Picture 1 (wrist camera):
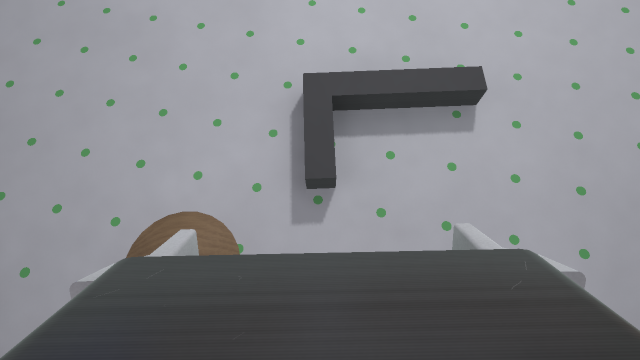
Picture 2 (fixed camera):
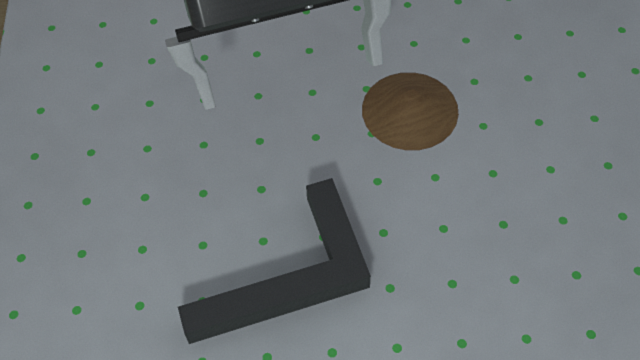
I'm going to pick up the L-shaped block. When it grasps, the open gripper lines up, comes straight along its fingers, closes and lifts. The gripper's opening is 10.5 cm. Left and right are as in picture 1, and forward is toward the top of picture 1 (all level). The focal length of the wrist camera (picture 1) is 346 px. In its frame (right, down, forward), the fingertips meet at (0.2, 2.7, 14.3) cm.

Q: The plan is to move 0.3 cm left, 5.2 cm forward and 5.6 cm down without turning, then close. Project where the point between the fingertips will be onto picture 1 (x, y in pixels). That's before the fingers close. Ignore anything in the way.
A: (320, 178)

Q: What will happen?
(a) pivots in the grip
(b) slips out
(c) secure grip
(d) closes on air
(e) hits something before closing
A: c

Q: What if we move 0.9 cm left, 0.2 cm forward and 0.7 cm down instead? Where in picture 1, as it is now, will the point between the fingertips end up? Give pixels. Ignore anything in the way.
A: (303, 244)

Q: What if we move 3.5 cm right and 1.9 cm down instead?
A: (400, 252)

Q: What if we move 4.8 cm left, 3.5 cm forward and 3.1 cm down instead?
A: (235, 190)

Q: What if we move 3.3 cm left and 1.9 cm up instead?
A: (234, 236)

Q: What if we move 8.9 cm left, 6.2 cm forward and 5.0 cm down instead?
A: (179, 160)

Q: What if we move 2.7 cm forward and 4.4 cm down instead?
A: (324, 210)

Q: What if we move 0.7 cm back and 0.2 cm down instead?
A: (325, 263)

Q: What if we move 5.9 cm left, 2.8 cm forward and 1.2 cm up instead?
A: (181, 172)
